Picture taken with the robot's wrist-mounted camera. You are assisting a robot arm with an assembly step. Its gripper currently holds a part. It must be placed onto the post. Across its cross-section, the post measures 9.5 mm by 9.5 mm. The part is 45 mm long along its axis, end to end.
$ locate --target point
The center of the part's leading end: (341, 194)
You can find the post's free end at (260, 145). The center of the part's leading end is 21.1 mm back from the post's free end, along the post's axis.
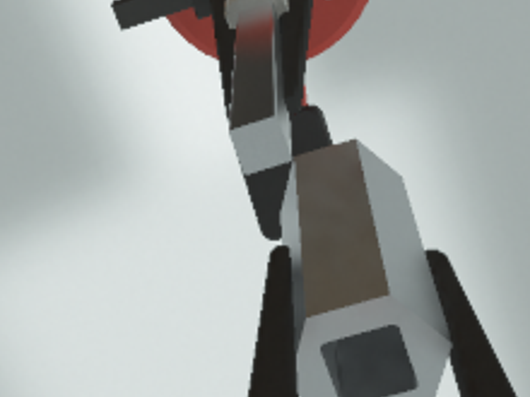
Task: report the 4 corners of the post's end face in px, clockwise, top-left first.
(227, 131), (276, 115), (293, 160), (244, 175)

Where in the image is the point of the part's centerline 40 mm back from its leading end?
(365, 340)

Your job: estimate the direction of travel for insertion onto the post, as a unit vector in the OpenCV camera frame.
[0.01, -0.34, 0.94]

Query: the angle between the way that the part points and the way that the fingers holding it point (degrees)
0.0 degrees

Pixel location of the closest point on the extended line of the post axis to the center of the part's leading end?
(260, 199)

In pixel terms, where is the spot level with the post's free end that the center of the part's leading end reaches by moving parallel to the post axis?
(332, 140)

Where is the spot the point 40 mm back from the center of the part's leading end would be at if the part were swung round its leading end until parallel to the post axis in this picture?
(365, 340)

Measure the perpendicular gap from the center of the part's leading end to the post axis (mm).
13.2 mm
